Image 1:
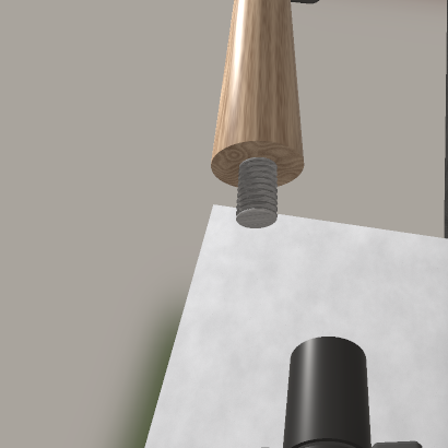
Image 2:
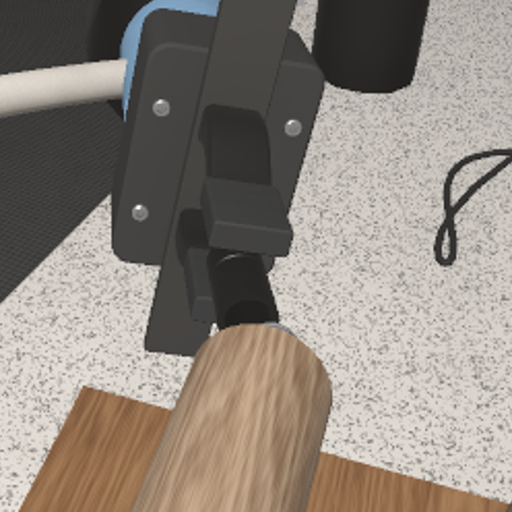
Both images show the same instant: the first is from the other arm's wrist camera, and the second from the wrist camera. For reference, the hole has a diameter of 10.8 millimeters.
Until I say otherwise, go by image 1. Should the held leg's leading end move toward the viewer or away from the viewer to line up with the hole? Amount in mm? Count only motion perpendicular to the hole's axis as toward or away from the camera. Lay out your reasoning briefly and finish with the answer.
Image 1: tip at [256, 220], hole at [328, 360]
Image 2: tip at [274, 345], hole at [248, 320]
Let g be the gap along the axis, d the offset away from image 1's camera, and s the offset to the right in image 1
s ≈ -17.5 mm
In image 1 it looks 28.0 mm out along the axis: 0.85 g - 0.52 d - 0.05 s = 28.0
In image 2 it looks 3.4 mm across the axis (right is positive): 0.97 d - 0.24 s = 3.4
Solving: g = 31.4 mm, d = -0.8 mm
=> Away, 0.8 mm
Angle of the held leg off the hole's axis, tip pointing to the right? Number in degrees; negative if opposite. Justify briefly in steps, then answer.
Tip at [256, 220]
50 mm back along its center line: [261, 64]
If it were straight, that would be at [279, 106]
The difference has a component of 19.7 px to the left
At about 3.15 px/mm, that's 19.7 / 3.15 = 6.3 mm
Its back end leans asin(6.3 / 50) = 7° that way, so its tip points to the right
=> 7
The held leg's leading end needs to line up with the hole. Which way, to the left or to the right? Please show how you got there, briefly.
Tip at [256, 220], hole at [328, 360]
Gap along the axis ≈ 31.3 mm
Pushed straight in, it lands at [230, 351]
Its miss has a component of 98.0 px to the left
Scale that way ≈ 5.59 px/mm
Offset = 98.0 / 5.59 = 17.5 mm
=> Right
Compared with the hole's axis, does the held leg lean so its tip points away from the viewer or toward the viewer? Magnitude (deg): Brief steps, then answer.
Tip at [256, 220]
50 mm back along its center line: [261, 64]
If it were straight, that would be at [279, 106]
The difference has a component of 45.2 px toward the viewer
At about 2.71 px/mm, that's 45.2 / 2.71 = 16.7 mm
Its back end leans asin(16.7 / 50) = 20° that way, so its tip points away from the viewer
=> Away, 20 degrees
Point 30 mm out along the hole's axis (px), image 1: [329, 232]
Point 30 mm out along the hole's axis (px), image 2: [271, 416]
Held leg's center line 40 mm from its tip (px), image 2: [227, 487]
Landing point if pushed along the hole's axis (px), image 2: [248, 252]
